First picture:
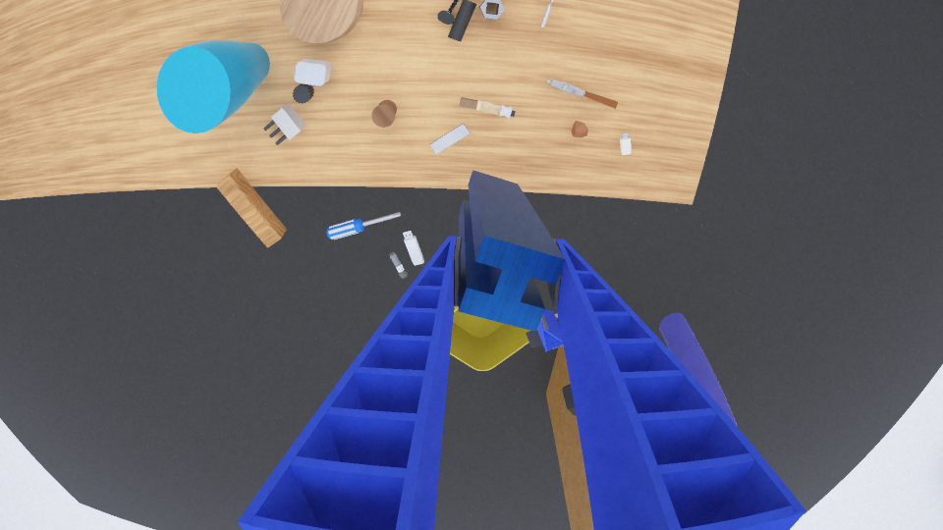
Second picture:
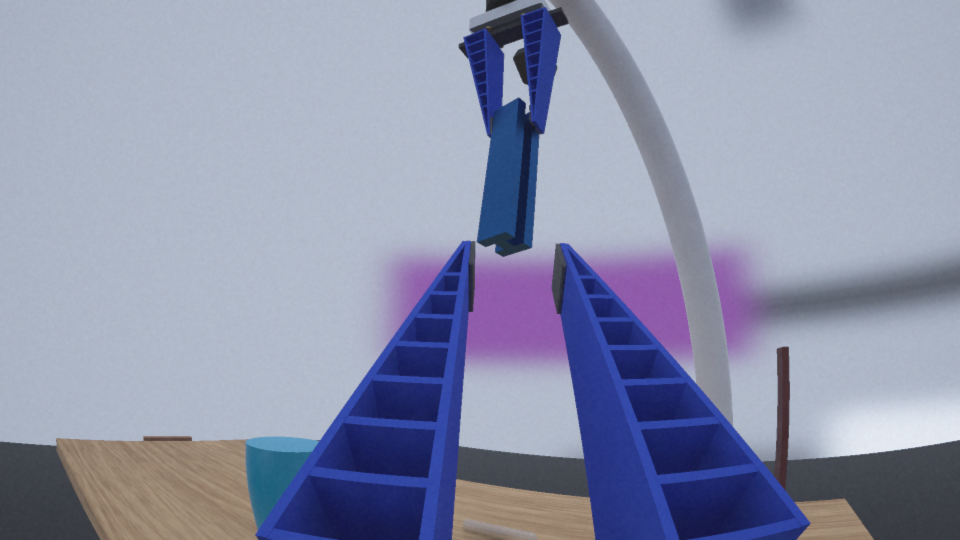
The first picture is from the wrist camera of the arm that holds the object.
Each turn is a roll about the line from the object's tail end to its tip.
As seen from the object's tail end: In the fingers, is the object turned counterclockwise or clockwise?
Clockwise
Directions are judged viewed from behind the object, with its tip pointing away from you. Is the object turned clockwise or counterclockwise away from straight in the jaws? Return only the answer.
Clockwise
